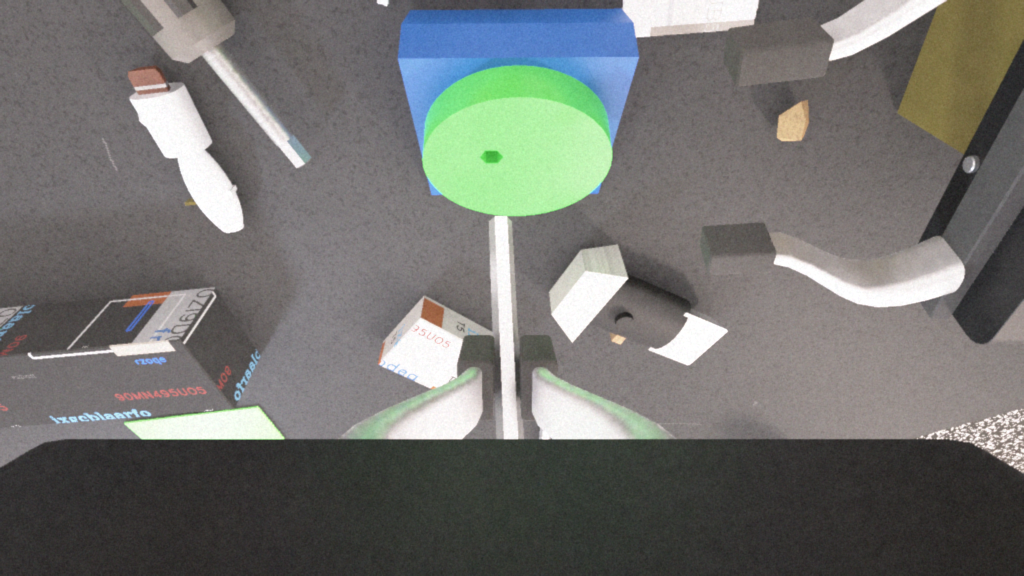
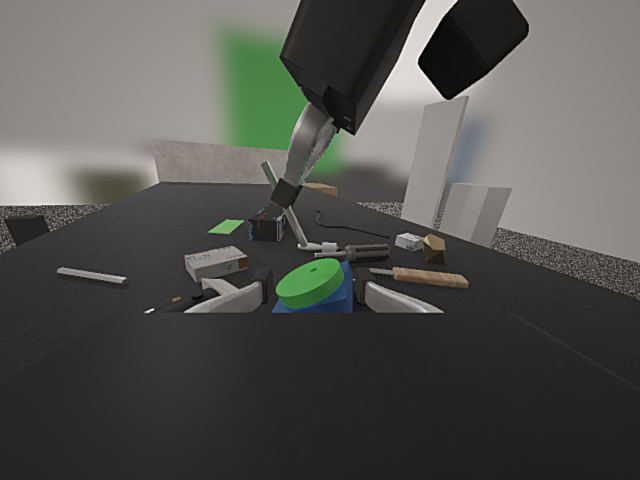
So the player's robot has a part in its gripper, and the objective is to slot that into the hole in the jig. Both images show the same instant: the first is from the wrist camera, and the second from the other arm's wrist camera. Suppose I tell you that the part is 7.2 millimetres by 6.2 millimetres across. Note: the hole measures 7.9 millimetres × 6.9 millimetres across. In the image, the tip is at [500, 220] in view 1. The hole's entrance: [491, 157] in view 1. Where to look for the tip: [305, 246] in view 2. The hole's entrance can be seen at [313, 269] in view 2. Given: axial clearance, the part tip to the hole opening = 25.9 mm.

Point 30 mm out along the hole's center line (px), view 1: [491, 236]
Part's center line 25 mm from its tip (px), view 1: [503, 295]
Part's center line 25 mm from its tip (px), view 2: [293, 221]
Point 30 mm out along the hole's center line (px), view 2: [301, 242]
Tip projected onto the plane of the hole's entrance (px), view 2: [316, 270]
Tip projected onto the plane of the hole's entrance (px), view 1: [499, 151]
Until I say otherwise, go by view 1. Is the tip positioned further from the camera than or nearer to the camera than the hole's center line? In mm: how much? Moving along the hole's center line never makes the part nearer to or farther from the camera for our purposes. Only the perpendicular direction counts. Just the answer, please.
2.8 mm nearer
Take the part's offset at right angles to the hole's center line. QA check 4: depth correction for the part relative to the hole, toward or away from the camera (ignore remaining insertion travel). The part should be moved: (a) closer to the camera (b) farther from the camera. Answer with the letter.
b
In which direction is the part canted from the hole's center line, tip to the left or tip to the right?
Left
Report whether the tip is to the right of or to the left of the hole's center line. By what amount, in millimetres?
2.7 mm right
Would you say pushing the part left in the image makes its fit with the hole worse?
No
